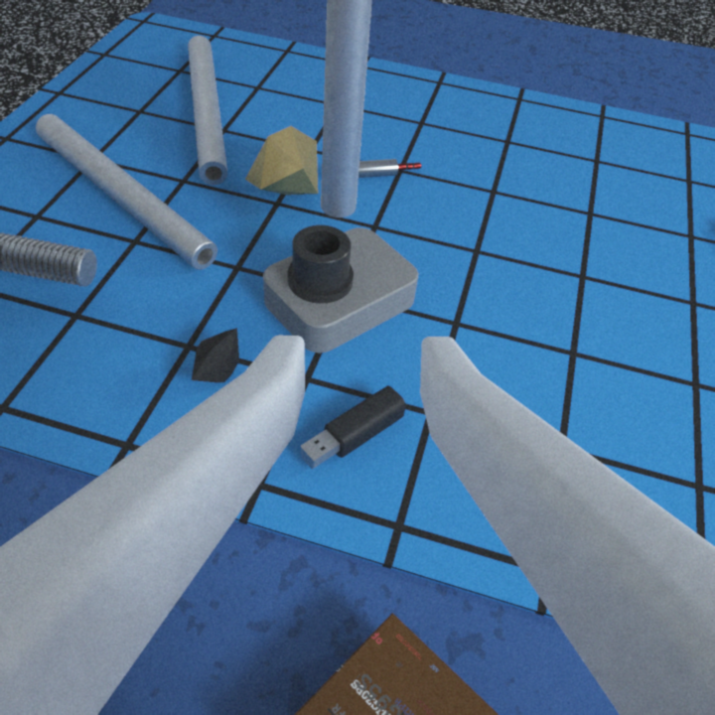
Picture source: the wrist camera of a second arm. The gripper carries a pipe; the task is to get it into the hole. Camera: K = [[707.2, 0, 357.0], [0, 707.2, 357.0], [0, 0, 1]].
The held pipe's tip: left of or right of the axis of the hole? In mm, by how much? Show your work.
Tip at [338, 206], hole at [321, 242]
Gap along the axis ≈ 9.0 mm
Pushed straight in, it lands at [337, 224]
Its miss has a component of 14.7 px right
Scale that way ≈ 2.44 px/mm
Offset = 14.7 / 2.44 = 6.0 mm
=> right, 6.0 mm
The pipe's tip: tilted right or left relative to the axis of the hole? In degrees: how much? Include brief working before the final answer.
Tip at [338, 206]
50 mm back along its center line: [344, 90]
If it were straight, that would be at [344, 90]
The difference has a component of 0.2 px left
At about 2.84 px/mm, that's 0.2 / 2.84 = 0.1 mm
Its rear end leans asin(0.1 / 50) = 0° that way
=> 0 degrees
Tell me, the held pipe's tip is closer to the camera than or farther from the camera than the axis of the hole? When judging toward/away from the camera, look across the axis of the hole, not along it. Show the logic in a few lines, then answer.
Tip at [338, 206], hole at [321, 242]
Gap along the axis ≈ 9.0 mm
Pushed straight in, it lands at [337, 224]
Its miss has a component of 19.7 px farther from the camera
Scale that way ≈ 1.57 px/mm
Offset = 19.7 / 1.57 = 12.5 mm
=> farther
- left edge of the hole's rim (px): [303, 241]
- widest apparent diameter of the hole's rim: 37 px
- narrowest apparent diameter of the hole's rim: 24 px
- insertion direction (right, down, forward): [-0.07, 0.65, 0.75]
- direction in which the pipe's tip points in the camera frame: [-0.06, 0.65, 0.75]
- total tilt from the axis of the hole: 0 degrees
